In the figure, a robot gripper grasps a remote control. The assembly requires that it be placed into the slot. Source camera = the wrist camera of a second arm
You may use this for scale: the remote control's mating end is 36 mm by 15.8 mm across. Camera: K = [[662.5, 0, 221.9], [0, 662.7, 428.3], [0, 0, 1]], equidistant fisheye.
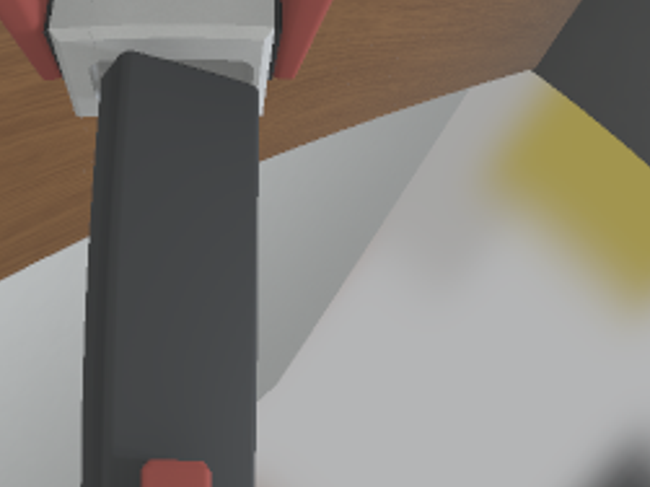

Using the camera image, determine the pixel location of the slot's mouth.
(171, 83)
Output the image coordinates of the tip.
(180, 79)
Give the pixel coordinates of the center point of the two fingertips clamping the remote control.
(167, 465)
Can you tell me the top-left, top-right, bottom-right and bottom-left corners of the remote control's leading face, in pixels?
(126, 49), (256, 85), (227, 107), (104, 76)
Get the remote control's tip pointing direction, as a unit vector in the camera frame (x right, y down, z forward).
[0.02, -1.00, 0.01]
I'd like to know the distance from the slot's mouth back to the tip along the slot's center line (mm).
2 mm
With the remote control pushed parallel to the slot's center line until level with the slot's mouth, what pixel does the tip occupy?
(181, 73)
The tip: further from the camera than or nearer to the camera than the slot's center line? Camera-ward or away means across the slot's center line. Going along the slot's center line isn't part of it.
nearer
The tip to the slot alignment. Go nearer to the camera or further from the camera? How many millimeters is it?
further, 4 mm
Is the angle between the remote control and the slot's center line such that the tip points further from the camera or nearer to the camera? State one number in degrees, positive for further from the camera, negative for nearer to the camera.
-5.7
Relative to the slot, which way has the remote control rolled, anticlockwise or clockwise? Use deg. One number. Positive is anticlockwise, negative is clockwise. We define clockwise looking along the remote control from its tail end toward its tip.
-28.7
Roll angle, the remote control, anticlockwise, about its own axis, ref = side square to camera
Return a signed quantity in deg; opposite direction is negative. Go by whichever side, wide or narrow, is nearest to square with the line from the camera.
-25.5
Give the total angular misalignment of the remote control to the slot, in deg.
5.7°
